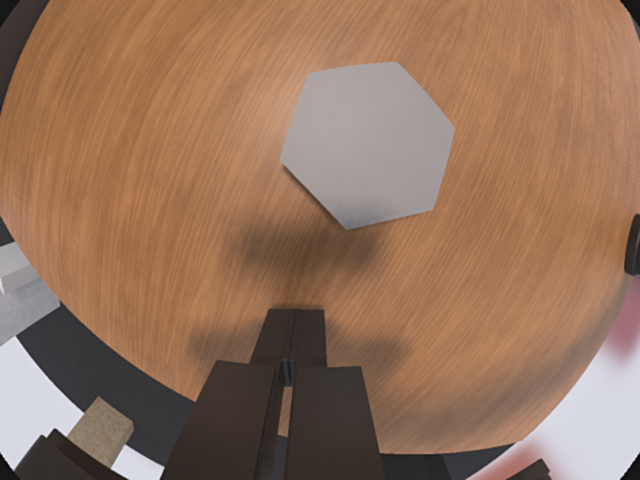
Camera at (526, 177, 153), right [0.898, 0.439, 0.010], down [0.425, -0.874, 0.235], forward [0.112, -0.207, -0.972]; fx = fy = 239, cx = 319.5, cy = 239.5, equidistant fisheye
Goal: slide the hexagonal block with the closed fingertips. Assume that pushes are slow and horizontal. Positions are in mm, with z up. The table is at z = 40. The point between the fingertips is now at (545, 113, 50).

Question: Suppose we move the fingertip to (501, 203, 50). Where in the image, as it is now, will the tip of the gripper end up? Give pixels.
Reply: (293, 106)

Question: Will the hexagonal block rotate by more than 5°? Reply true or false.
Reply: true
